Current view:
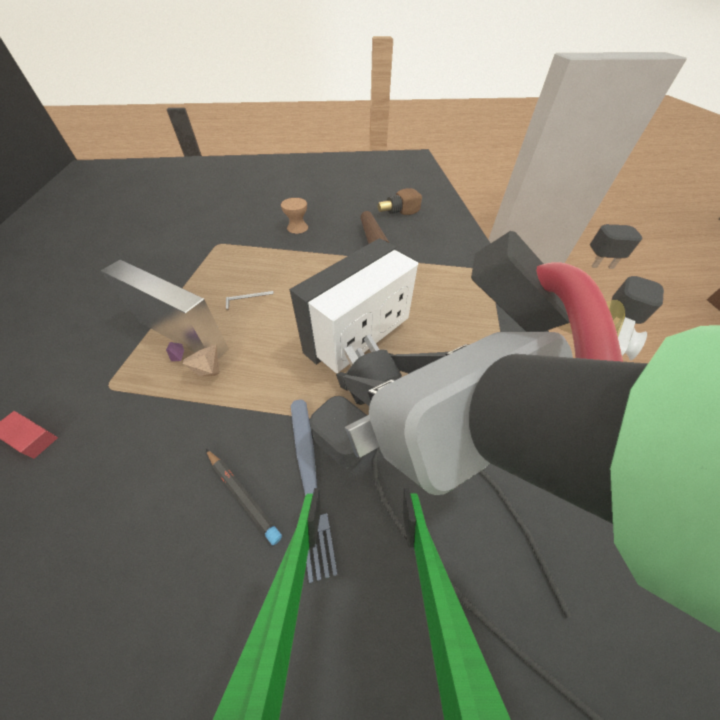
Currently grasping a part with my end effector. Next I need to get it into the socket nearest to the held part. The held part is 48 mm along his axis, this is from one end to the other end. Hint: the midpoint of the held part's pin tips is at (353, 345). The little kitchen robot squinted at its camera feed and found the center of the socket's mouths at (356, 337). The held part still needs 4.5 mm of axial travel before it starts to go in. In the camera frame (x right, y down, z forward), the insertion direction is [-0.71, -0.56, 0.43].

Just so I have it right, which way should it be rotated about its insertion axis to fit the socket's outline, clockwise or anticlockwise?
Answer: Anticlockwise
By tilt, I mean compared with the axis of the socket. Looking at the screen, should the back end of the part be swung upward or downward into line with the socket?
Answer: upward
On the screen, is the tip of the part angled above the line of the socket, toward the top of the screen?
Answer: Yes
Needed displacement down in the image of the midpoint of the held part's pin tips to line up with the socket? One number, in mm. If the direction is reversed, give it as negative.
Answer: -7.9
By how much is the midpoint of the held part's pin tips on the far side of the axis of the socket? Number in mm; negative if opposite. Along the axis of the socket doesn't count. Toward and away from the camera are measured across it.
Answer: -3.9
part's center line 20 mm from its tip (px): (364, 364)
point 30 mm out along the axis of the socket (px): (381, 355)
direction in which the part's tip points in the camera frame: [-0.48, -0.83, 0.30]
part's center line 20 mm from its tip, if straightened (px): (369, 358)
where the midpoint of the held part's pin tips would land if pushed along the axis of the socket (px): (349, 343)
